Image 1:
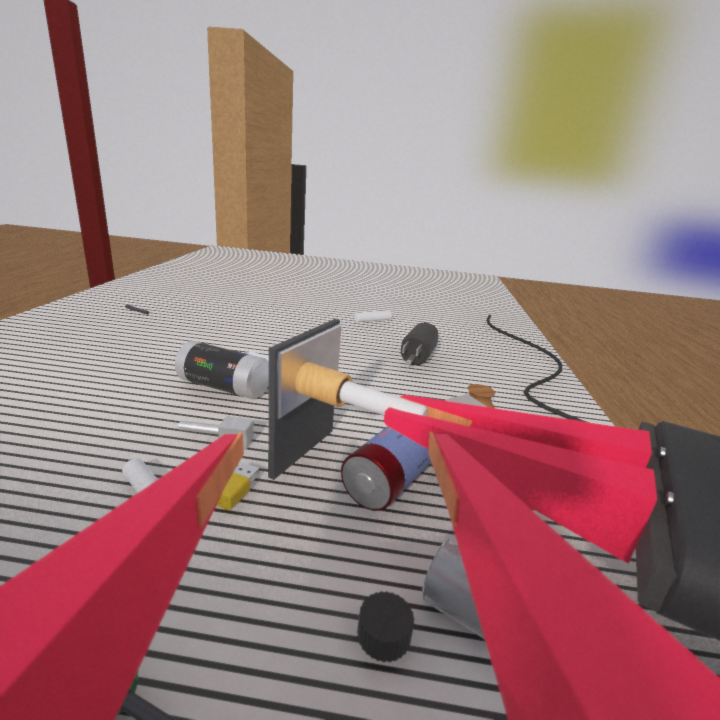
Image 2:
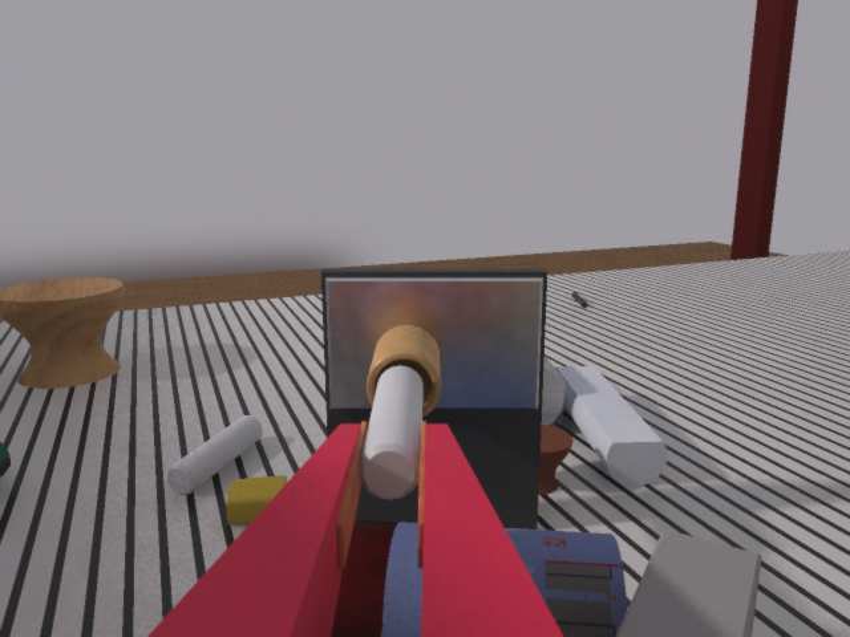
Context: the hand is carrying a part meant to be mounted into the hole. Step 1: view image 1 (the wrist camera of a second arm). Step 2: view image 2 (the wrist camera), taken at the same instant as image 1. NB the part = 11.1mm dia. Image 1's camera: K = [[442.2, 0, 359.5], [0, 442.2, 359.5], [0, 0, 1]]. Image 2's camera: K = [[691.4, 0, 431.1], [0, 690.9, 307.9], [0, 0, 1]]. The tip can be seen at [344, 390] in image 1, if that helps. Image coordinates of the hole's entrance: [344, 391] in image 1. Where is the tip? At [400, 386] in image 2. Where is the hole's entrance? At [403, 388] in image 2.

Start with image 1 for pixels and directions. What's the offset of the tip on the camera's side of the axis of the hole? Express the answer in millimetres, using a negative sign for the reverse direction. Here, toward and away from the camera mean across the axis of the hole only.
0.9
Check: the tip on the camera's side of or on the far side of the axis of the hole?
camera's side
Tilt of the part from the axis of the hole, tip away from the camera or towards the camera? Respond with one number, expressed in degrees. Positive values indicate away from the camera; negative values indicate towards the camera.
0
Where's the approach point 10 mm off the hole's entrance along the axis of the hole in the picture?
[360, 396]
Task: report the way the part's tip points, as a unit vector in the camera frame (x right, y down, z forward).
[-0.87, -0.26, 0.42]
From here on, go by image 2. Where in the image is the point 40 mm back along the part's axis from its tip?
[391, 459]
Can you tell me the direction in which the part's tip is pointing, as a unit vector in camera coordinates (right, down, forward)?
[0.00, -0.24, 0.97]
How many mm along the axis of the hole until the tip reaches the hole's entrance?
0.2 mm
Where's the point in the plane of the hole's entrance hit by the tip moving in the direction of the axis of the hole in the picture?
[400, 385]
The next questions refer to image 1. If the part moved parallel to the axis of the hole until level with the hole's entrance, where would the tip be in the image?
[343, 390]
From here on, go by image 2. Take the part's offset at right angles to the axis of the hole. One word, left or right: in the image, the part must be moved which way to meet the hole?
right
